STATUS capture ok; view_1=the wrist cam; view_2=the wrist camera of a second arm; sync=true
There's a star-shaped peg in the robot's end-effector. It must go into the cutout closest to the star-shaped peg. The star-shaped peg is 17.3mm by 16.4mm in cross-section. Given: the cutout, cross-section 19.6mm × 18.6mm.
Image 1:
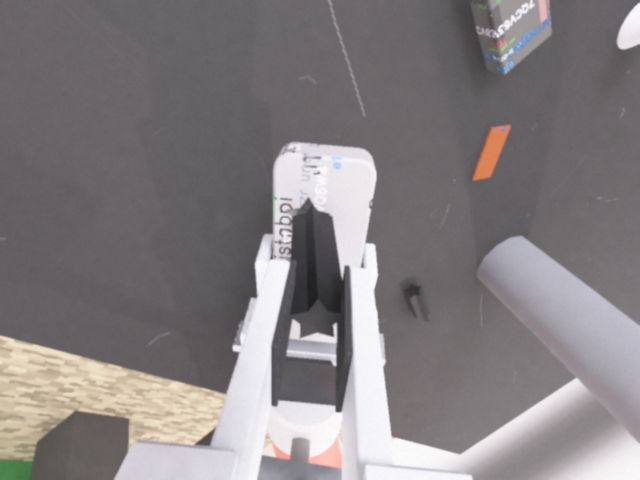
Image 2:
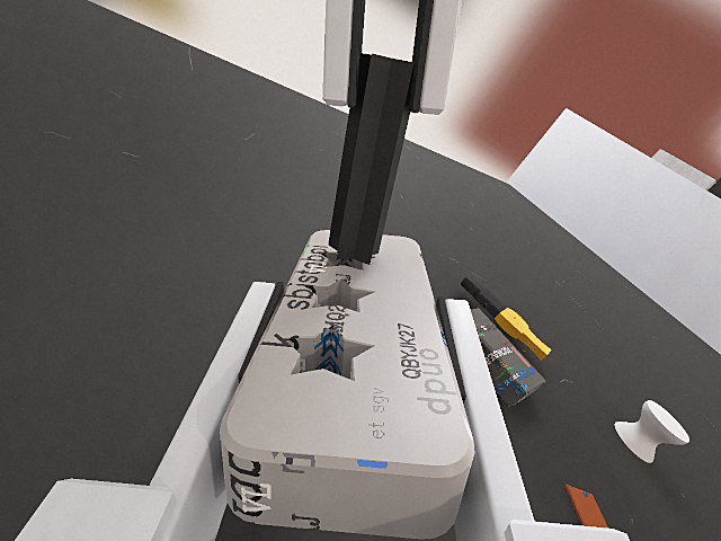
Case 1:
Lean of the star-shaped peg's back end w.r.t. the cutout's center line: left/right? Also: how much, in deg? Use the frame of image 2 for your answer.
Right, 6°

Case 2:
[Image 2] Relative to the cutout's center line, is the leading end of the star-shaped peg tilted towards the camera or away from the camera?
Away

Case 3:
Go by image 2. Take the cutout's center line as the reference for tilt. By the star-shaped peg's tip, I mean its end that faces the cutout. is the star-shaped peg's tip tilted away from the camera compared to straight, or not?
yes

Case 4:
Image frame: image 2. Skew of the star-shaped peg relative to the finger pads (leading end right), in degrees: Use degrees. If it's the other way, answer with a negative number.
-6

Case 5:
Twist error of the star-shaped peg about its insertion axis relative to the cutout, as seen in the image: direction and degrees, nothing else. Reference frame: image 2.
counterclockwise 3°

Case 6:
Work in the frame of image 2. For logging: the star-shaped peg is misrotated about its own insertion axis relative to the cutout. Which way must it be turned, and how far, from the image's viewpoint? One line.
clockwise 3 degrees

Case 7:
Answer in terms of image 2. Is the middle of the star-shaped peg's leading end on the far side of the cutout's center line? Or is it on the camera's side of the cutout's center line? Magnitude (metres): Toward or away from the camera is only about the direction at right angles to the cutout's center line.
Camera's side, 0.0001 m
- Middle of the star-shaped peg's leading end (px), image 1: [312, 221]
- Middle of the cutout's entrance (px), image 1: [307, 218]
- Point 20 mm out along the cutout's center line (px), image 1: [302, 242]
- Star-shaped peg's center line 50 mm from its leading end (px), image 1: [316, 304]
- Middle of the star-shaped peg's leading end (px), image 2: [353, 252]
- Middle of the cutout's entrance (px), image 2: [345, 258]
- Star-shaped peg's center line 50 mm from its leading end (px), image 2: [385, 87]
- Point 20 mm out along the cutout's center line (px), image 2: [349, 198]
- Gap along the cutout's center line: 0.0022 m
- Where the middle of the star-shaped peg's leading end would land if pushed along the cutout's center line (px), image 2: [352, 258]
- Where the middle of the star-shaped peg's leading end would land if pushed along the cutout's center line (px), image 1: [312, 219]
